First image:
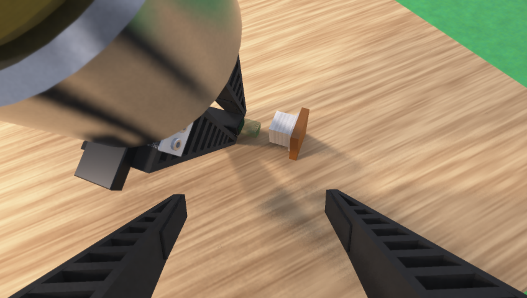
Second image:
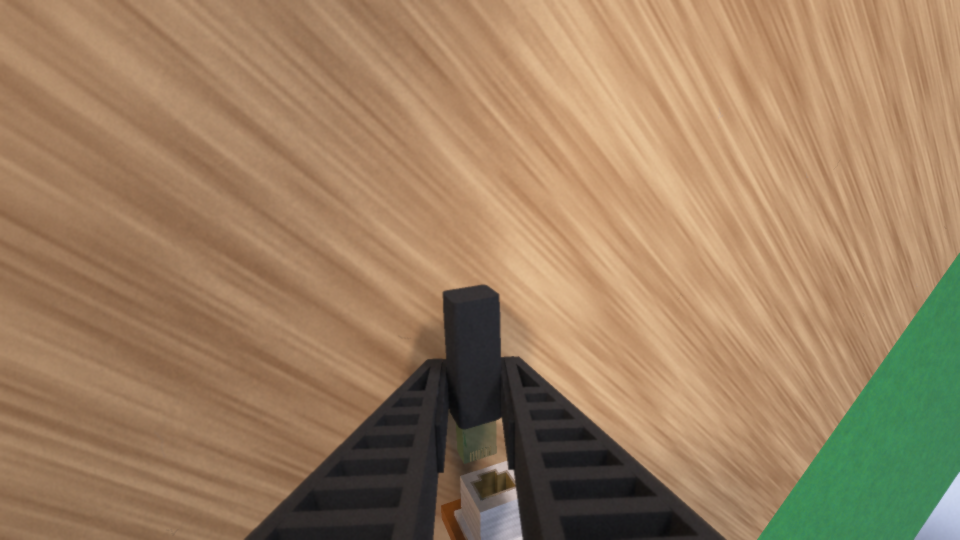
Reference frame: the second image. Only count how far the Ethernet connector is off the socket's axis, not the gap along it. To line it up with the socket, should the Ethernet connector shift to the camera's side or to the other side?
the camera's side

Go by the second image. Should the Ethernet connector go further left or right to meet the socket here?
right

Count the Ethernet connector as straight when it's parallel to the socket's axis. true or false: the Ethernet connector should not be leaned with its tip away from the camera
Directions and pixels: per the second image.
true

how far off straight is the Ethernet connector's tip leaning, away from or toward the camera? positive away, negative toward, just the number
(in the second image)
+2°

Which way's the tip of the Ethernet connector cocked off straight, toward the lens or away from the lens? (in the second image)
Away
